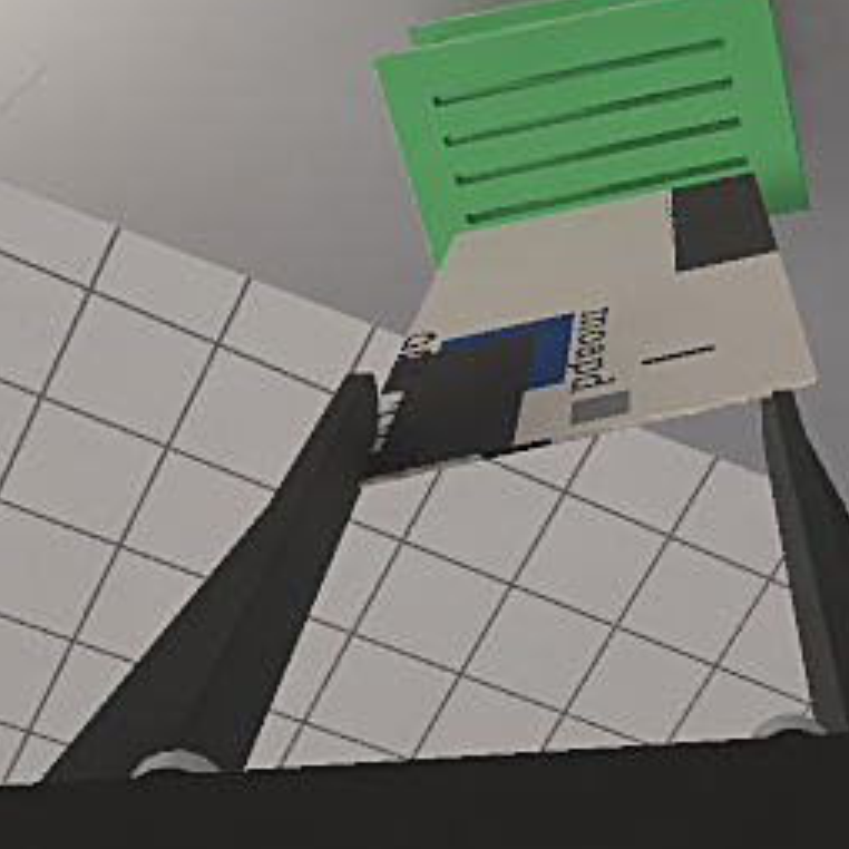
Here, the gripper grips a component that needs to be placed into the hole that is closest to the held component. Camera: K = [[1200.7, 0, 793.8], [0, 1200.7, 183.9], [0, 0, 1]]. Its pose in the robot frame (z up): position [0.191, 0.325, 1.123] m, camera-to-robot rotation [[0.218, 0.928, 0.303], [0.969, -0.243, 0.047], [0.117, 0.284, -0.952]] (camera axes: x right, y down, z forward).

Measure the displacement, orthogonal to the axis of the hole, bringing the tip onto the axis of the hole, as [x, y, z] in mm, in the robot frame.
[2.3, -0.8, 0.0]

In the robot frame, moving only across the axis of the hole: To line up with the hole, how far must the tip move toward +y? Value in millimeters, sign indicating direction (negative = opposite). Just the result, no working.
-0.8

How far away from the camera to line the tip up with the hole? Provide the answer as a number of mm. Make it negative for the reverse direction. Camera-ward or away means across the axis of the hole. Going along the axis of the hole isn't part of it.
2.5

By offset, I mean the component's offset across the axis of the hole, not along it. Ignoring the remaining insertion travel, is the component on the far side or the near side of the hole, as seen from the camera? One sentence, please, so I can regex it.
It is on the near side.

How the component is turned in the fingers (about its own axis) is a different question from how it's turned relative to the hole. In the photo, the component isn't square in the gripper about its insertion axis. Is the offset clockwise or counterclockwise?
Counterclockwise

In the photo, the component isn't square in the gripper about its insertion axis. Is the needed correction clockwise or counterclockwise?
Clockwise
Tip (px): [606, 204]
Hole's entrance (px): [608, 189]
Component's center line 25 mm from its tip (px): [601, 251]
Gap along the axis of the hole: 17.4 mm
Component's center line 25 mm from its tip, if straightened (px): [601, 251]
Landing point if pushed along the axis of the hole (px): [609, 177]
